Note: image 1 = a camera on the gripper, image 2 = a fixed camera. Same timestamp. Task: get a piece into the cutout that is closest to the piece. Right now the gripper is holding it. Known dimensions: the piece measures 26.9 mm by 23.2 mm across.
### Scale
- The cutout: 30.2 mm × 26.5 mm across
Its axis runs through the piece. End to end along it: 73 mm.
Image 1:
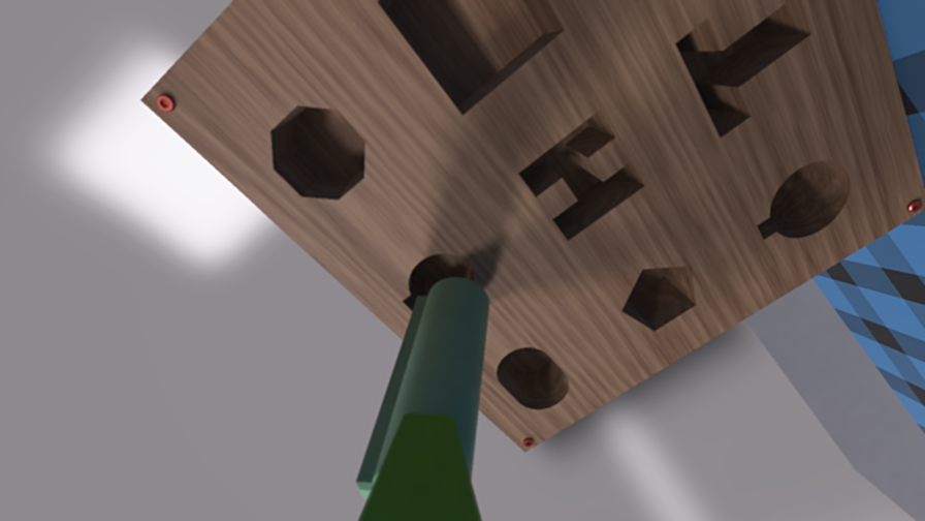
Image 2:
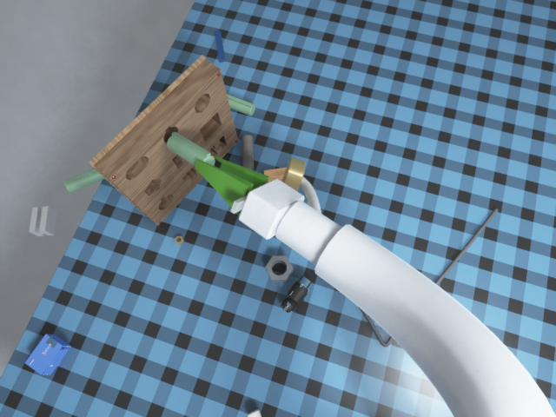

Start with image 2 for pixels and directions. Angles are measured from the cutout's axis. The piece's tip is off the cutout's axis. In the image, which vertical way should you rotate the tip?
Up

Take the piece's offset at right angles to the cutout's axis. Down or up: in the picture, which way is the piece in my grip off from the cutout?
down

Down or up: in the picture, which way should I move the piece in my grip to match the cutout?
up

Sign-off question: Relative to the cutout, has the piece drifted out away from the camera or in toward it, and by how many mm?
Out away from the camera, 1.8 mm

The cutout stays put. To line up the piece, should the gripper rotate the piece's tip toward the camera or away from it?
Rotate the tip 14° toward the camera.

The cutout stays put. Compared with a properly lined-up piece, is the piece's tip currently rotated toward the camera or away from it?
The tip is rotated 14° away from the camera.

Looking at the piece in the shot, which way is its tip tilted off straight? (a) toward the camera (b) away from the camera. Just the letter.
b

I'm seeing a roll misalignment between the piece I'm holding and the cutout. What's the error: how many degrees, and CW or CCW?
33° CW
